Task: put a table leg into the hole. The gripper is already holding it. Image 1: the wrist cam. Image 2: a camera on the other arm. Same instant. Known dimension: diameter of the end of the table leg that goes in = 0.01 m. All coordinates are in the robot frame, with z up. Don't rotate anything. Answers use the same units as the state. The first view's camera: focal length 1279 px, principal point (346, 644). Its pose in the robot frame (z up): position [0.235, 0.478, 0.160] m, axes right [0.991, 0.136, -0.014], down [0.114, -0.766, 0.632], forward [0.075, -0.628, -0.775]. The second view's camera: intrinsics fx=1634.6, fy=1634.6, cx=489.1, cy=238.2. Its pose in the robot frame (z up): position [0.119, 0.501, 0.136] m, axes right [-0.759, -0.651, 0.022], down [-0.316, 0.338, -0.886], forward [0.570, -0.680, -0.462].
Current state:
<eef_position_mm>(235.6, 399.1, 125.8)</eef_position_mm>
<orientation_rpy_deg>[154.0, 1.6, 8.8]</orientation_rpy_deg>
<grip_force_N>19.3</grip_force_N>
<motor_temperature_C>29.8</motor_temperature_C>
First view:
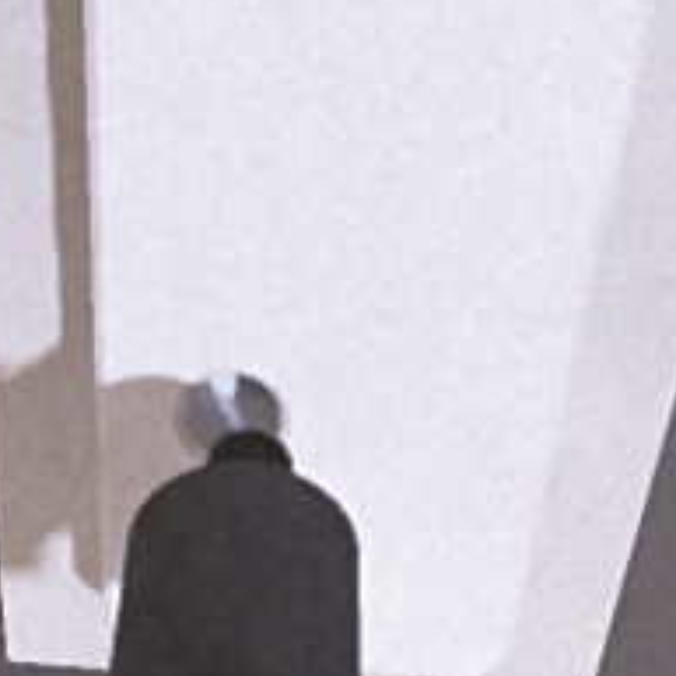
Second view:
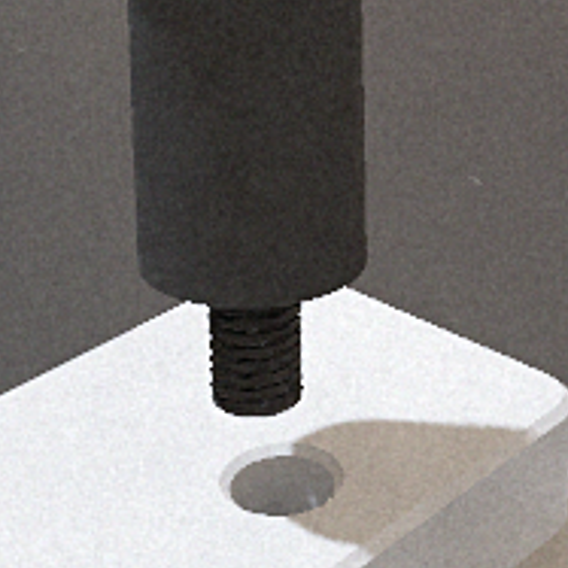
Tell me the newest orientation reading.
[154.0, 1.6, 8.8]

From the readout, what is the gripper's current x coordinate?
235.6
